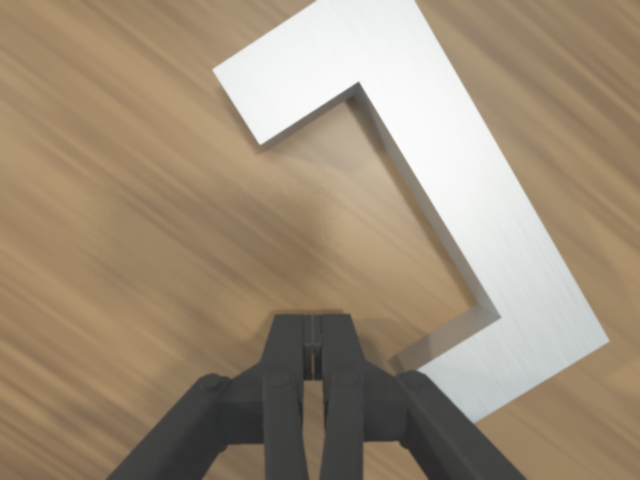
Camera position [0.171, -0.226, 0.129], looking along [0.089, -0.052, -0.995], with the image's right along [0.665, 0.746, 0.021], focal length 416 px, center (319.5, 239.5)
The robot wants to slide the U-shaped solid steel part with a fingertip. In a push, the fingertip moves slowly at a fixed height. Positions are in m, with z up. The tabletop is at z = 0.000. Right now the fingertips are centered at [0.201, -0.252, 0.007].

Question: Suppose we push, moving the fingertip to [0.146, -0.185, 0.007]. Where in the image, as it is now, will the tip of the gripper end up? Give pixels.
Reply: [358, 34]

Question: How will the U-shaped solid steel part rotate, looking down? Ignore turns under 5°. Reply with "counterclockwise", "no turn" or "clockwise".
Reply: clockwise

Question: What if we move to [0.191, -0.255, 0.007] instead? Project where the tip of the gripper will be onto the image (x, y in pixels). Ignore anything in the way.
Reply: [284, 313]
